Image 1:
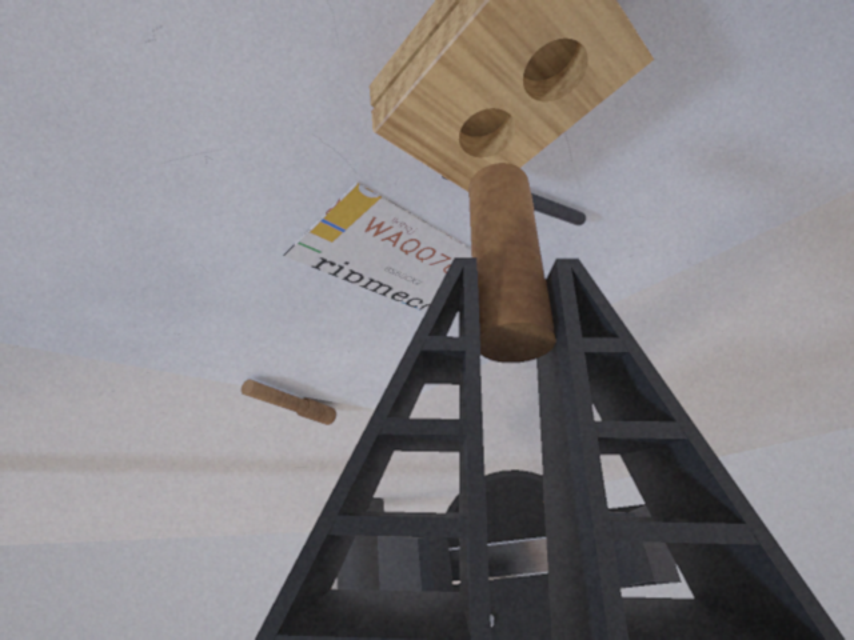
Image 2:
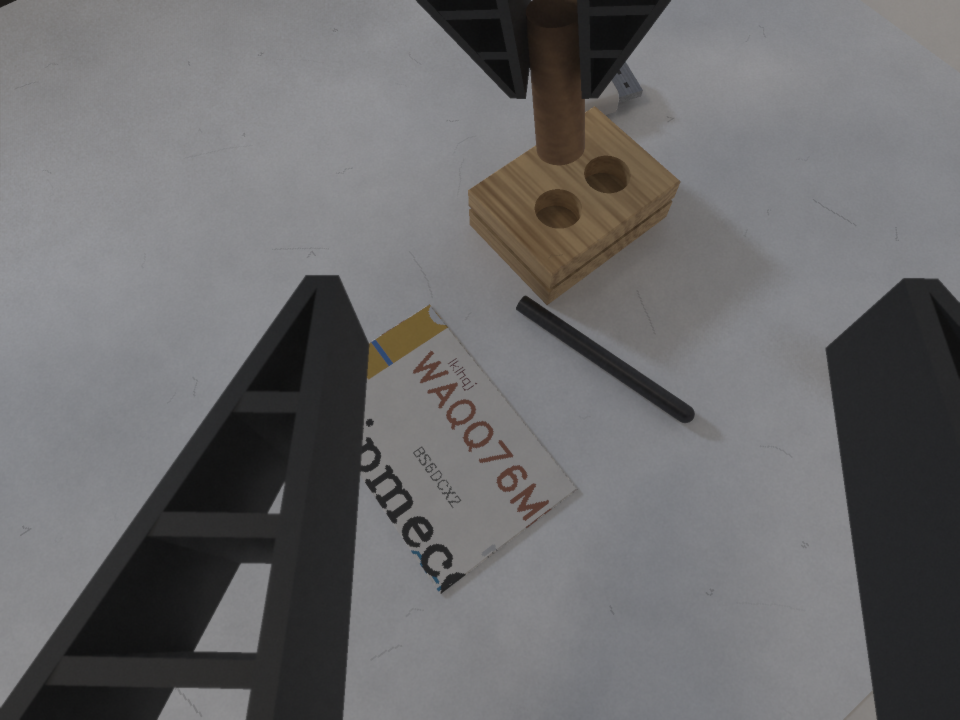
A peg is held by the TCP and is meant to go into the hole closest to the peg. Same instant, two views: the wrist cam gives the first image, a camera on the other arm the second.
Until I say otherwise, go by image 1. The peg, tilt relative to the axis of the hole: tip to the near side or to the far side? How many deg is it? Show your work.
If it were straight, the peg would be seen about 47° from end-on
It's seen about 39° from end-on
Its back end leans 47 - 39 = 8° to the near side, so its tip points to the far side
Answer: 8 deg to the far side

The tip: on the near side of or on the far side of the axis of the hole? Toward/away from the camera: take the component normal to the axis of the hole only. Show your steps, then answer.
Image 1: tip at [498, 188], hole at [487, 134]
Image 2: tip at [560, 147], hole at [558, 208]
Let g be the gap along the axis, d the offset away from image 1's camera, and s the offset to the right in image 1
s ≈ -0.6 mm
In image 1 it looks 10.5 mm out along the axis: 0.65 g + 0.76 d = 10.5
In image 2 it looks 14.9 mm out along the axis: 0.59 g - 0.76 d + 0.27 s = 14.9
Solving: g = 20.6 mm, d = -3.8 mm
Answer: near side

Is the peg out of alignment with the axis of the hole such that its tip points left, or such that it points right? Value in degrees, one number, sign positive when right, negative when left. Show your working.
Tip at [498, 188]
30 mm back along its center line: [511, 308]
If it were straight, that would be at [532, 315]
The difference has a component of 18.1 px left
At about 6.11 px/mm, that's 18.1 / 6.11 = 3.0 mm
Its back end leans asin(3.0 / 30) = 6° that way, so its tip points right
Answer: 6

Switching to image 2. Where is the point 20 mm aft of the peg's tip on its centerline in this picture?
[558, 80]

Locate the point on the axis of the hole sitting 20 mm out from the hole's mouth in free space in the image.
[565, 160]

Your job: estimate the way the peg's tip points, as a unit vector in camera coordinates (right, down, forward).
[0.13, 0.48, 0.87]

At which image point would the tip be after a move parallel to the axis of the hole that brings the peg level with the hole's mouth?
[553, 198]

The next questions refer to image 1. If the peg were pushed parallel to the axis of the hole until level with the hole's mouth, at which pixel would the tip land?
[481, 122]
